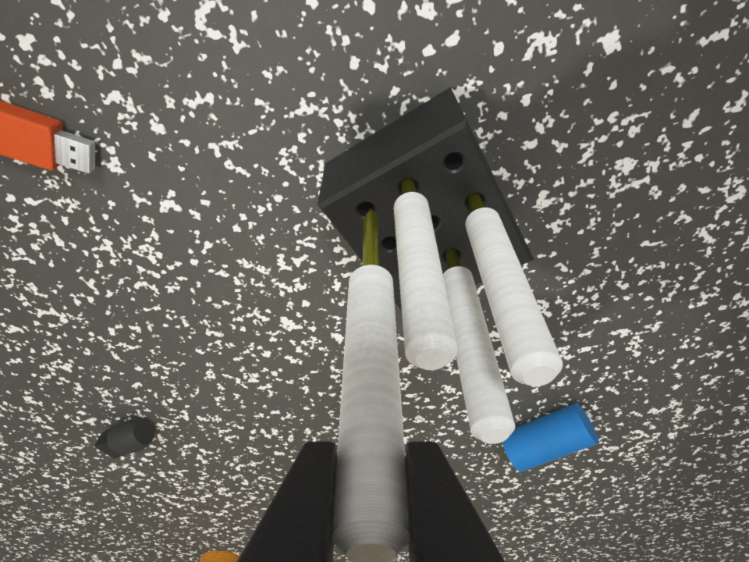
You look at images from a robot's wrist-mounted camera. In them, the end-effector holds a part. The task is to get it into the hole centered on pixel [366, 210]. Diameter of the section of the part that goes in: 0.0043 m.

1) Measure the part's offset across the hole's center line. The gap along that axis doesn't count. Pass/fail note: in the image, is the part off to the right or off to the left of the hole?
Off to the right

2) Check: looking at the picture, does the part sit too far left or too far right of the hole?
Too far right

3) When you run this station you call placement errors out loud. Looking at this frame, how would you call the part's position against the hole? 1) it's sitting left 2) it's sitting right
2

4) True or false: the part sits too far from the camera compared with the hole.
False

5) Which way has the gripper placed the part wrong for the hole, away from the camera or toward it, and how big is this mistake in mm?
Toward the camera, 7 mm.

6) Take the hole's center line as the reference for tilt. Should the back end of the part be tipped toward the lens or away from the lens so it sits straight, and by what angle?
Away from the lens, 3°

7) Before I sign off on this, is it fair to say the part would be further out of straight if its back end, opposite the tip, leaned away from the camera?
No

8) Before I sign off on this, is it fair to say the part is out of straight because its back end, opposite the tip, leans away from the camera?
No
